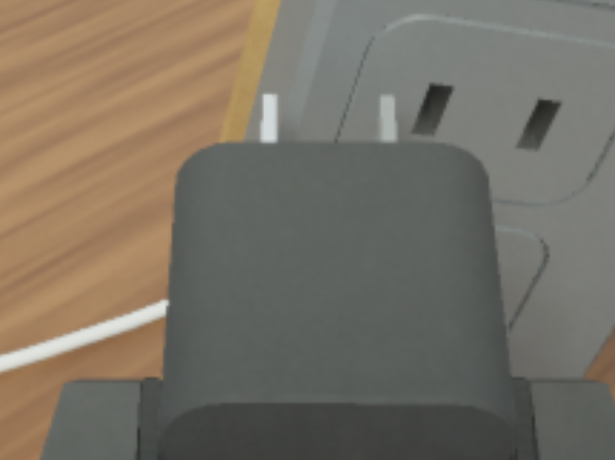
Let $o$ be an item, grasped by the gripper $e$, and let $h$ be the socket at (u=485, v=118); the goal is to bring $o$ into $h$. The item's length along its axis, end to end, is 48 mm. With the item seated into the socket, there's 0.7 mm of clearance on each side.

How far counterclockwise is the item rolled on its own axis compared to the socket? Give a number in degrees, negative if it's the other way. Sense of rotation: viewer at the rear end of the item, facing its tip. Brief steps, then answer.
Across its tip, its midline runs from [263, 114] to [391, 114]
Matched to the socket, that would run from [264, 104] to [389, 125]
So it's rolled about 12° counterclockwise
Answer: 12
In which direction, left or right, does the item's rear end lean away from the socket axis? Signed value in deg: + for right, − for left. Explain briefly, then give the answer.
Tip at [327, 114]
30 mm back along its center line: [331, 325]
If it were straight, that would be at [346, 323]
The difference has a component of 14.3 px left
At about 10.23 px/mm, that's 14.3 / 10.23 = 1.4 mm
Its rear end leans asin(1.4 / 30) = 3° that way, so its tip points right
Answer: -3
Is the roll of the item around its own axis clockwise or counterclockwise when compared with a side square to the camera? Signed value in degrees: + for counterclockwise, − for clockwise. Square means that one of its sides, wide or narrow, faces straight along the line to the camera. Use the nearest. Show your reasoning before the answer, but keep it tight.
Across its tip, its midline runs from [263, 114] to [391, 114]
Square to the camera, that would run from [263, 116] to [391, 112]
So it's rolled about 3° clockwise
Answer: -3
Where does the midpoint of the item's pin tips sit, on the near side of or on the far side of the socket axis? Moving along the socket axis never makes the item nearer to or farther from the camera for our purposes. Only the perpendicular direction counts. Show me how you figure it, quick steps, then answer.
Tip at [327, 114], socket at [485, 118]
Gap along the axis ≈ 2.3 mm
Pushed straight in, it lands at [326, 100]
Its miss has a component of 42.4 px to the near side
Scale that way ≈ 6.66 px/mm
Offset = 42.4 / 6.66 = 6.4 mm
Answer: Near side
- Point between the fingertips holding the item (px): [333, 390]
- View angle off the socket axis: 43°
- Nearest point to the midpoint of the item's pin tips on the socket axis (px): [488, 131]
